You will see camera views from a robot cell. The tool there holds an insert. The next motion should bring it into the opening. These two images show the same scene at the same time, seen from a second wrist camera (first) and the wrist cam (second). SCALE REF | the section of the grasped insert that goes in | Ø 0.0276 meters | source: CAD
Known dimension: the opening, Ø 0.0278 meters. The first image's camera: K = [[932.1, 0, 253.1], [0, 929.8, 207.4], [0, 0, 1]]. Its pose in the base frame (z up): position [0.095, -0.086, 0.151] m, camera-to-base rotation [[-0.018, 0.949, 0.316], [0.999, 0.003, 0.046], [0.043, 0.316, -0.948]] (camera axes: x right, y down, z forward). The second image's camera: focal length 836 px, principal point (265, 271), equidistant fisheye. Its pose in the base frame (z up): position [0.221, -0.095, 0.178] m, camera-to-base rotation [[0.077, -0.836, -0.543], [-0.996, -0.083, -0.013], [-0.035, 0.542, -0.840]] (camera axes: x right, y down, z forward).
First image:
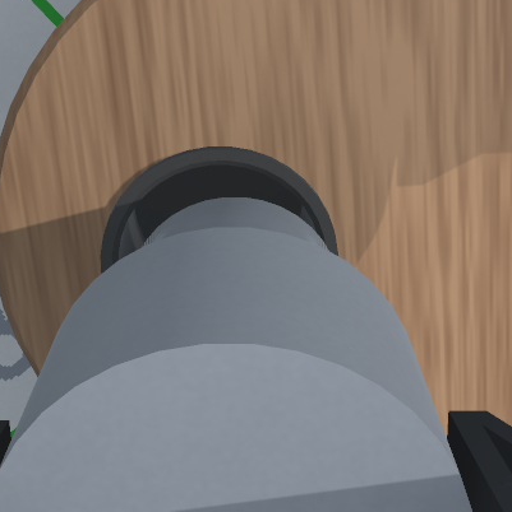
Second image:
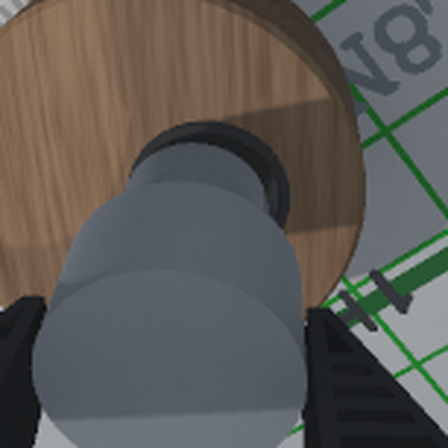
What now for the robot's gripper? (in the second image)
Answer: Move the insert 2 mm to the right and 1 mm away from the viewer. Then guide it straight in.
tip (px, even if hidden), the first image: (234, 293)
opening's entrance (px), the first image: (219, 263)
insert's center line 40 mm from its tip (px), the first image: (231, 470)
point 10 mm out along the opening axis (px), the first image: (220, 293)
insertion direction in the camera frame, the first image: [-0.04, -0.32, 0.95]
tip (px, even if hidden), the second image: (195, 205)
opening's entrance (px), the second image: (208, 199)
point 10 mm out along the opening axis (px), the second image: (203, 223)
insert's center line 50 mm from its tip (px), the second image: (169, 374)
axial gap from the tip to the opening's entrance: 6 mm
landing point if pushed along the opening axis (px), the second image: (198, 191)
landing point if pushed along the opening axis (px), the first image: (233, 275)
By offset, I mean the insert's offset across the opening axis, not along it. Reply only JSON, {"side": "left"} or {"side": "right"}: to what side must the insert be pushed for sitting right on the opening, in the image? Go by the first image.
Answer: {"side": "left"}
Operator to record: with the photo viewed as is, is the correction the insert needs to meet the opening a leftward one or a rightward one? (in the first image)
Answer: Leftward
